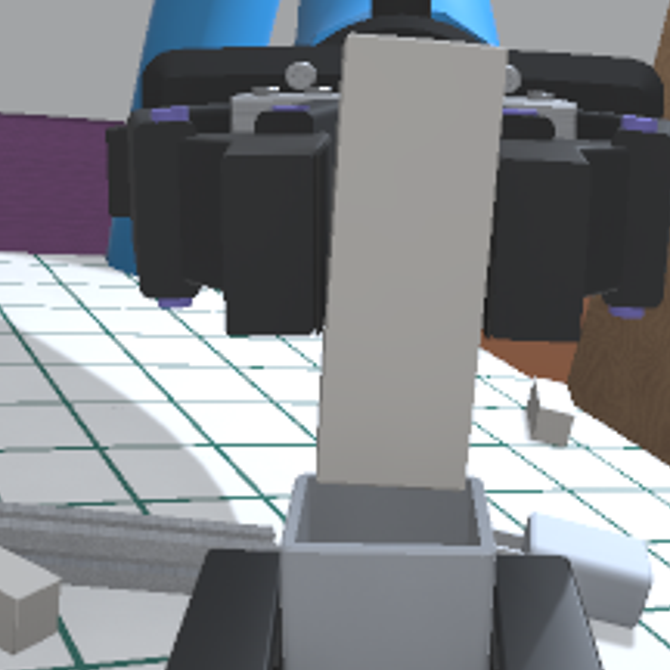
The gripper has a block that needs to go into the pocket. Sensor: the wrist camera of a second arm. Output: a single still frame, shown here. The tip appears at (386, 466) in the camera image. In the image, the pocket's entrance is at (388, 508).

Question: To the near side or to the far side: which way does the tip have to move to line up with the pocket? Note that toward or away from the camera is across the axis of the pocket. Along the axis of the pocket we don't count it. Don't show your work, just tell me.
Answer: near side

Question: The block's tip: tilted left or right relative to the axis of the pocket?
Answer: left

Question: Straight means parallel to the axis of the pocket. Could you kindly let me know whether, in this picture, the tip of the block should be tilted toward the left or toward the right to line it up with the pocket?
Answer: The tip should be tilted toward the right.

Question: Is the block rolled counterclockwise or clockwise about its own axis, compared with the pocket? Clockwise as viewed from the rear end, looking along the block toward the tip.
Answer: counterclockwise

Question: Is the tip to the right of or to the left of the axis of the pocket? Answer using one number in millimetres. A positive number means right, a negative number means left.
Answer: -0.3

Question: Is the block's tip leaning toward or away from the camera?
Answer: It's leaning toward the camera.
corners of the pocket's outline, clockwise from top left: (307, 476), (470, 479), (481, 546), (294, 542)
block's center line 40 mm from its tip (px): (416, 93)
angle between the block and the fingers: 86 degrees
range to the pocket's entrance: 11.9 cm
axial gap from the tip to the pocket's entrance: 2.6 mm
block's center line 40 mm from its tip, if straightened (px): (392, 92)
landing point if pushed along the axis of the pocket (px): (386, 488)
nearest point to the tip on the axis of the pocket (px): (389, 485)
